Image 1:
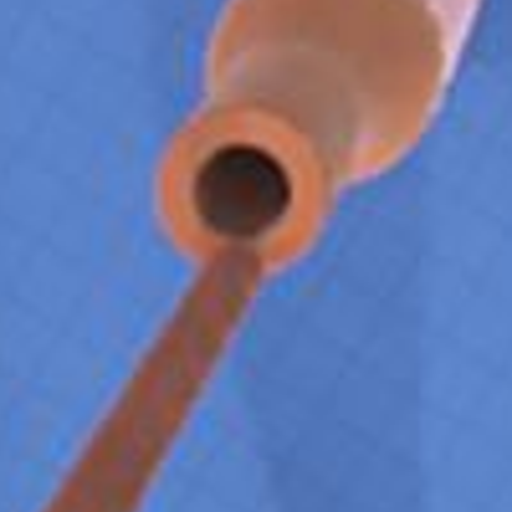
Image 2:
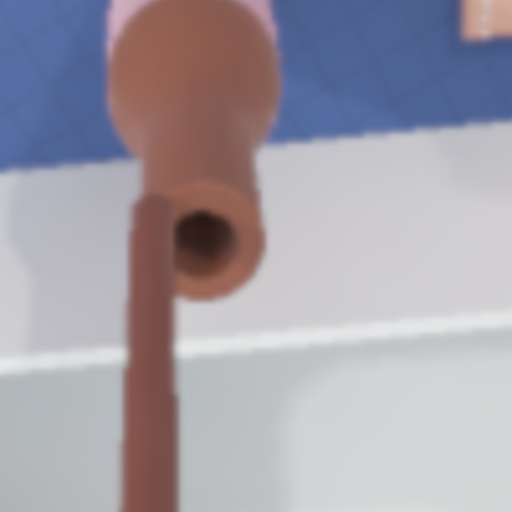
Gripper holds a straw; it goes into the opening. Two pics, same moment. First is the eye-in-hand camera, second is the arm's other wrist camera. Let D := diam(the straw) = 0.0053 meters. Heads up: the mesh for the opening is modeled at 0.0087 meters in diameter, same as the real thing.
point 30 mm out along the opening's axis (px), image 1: (176, 289)
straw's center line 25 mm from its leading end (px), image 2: (151, 309)
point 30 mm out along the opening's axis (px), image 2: (208, 364)
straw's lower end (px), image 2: (152, 214)

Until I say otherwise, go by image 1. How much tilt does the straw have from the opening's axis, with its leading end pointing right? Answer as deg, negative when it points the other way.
0

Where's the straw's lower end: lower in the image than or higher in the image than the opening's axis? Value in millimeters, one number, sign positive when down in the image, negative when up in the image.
7

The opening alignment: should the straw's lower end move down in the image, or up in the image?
up
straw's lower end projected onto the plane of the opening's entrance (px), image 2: (152, 214)
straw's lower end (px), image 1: (234, 272)
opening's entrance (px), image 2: (202, 245)
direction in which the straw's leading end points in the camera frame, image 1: [-0.01, -0.08, 1.00]
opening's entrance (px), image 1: (242, 191)

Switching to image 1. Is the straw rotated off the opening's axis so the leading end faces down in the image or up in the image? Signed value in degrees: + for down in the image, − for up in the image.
0
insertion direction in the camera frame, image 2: [0.00, -0.60, 0.80]
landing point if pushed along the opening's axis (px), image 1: (234, 271)
